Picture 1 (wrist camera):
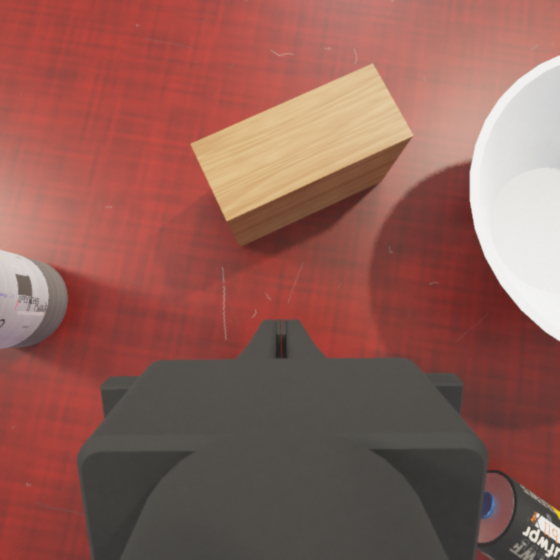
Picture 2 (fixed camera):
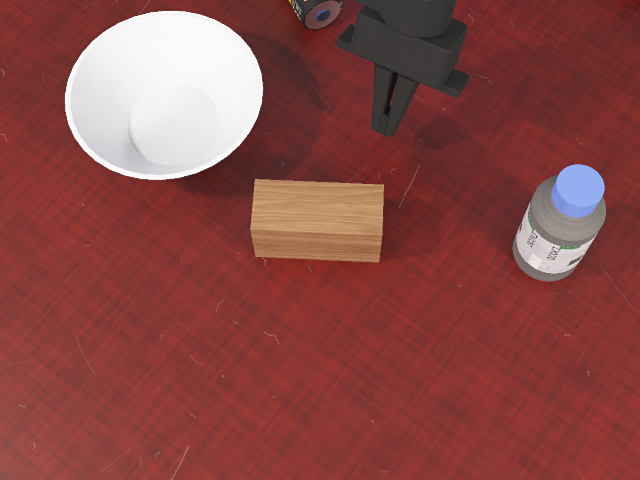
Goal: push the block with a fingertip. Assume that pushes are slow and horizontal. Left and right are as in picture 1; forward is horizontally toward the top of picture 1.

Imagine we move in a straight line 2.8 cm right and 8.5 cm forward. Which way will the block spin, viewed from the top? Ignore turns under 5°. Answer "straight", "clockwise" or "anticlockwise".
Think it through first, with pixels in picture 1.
The push goes from (281, 332) to (343, 142).
In picture 1, it goes mostly up.
The center of mass is at (299, 165). Projected to the push's height, it's at (300, 155).
The push's line passes right of the center of mass.
Pushing up, right of the center of mass, turns it counterclockwise.
Answer: anticlockwise
